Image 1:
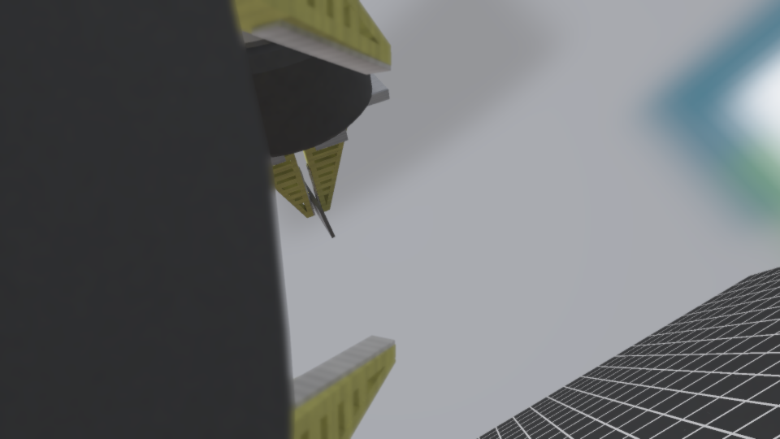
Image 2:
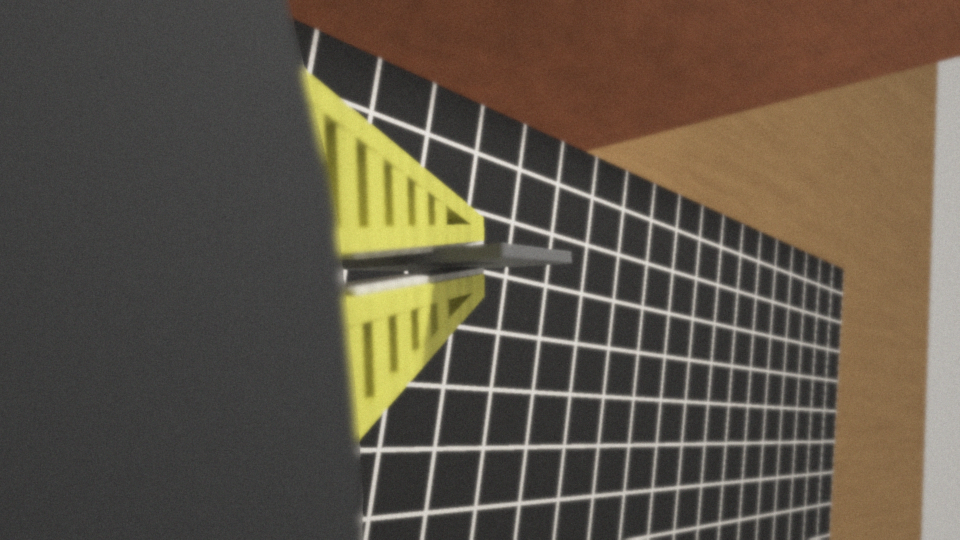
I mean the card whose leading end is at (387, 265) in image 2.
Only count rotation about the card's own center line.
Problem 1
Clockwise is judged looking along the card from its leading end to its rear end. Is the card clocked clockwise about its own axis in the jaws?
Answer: No
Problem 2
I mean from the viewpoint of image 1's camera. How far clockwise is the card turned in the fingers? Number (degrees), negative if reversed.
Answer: -6
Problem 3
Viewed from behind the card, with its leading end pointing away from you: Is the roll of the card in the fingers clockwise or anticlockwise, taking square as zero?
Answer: Clockwise
